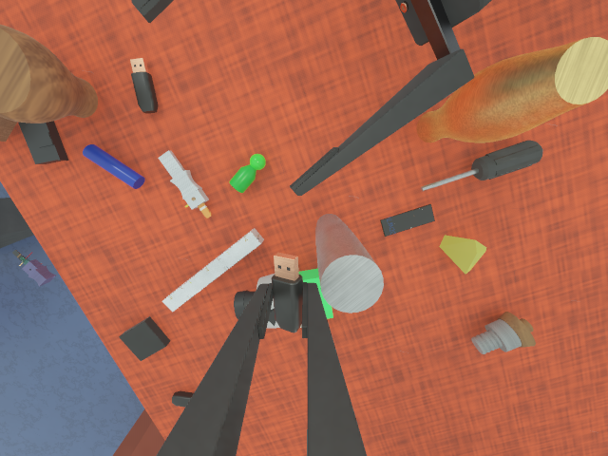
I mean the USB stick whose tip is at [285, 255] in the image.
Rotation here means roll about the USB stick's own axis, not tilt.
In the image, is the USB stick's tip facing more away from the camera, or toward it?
Toward
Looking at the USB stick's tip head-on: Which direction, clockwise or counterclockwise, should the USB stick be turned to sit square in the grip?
Counterclockwise
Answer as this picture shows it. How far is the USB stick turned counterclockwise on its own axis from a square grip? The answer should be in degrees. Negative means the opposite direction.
-26
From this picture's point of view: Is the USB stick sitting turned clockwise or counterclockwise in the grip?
Clockwise
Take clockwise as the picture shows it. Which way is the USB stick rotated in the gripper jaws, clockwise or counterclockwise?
Clockwise
